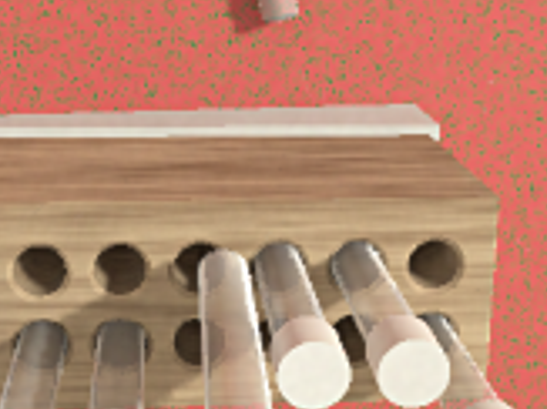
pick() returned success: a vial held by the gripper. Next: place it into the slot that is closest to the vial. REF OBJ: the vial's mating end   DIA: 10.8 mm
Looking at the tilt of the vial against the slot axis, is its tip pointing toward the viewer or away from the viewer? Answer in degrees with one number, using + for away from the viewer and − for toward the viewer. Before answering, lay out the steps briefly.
Tip at (223, 271)
50 mm back along its center line: (235, 384)
If it were straight, that would be at (241, 375)
The difference has a component of 7.9 px away from the viewer
At about 5.42 px/mm, that's 7.9 / 5.42 = 1.5 mm
Its back end leans asin(1.5 / 50) = 2° that way, so its tip points toward the viewer
Answer: -2
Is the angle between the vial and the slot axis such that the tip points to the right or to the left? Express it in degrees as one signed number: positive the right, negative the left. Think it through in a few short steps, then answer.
Tip at (223, 271)
50 mm back along its center line: (235, 384)
If it were straight, that would be at (241, 375)
The difference has a component of 7.0 px to the left
At about 5.92 px/mm, that's 7.0 / 5.92 = 1.2 mm
Its back end leans asin(1.2 / 50) = 1° that way, so its tip points to the right
Answer: 1
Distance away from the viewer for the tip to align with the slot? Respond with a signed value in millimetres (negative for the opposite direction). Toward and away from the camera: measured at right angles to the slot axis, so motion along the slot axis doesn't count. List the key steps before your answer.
Tip at (223, 271), slot at (199, 270)
Gap along the axis ≈ 8.4 mm
Pushed straight in, it lands at (220, 258)
Its miss has a component of 8.7 px toward the viewer
Scale that way ≈ 4.23 px/mm
Offset = 8.7 / 4.23 = 2.1 mm
Answer: 2.1
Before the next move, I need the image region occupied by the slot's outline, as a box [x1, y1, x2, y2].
[173, 245, 226, 294]
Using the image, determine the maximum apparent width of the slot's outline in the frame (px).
53 px
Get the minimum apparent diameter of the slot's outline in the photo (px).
50 px
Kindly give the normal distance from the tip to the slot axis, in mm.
5.4 mm
